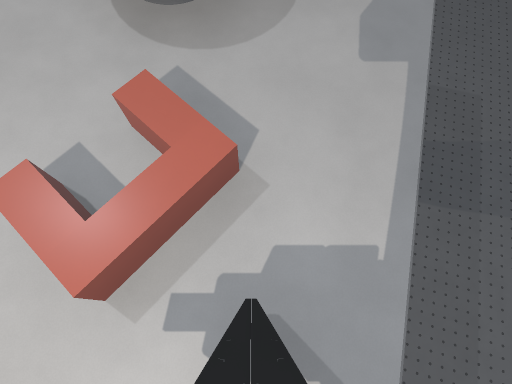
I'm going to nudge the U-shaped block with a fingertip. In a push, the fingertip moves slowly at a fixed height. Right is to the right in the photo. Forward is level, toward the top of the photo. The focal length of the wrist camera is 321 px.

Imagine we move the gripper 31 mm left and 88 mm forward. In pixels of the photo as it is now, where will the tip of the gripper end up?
(196, 143)

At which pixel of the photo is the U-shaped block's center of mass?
(133, 187)

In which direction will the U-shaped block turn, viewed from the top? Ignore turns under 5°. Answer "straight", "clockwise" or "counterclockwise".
counterclockwise
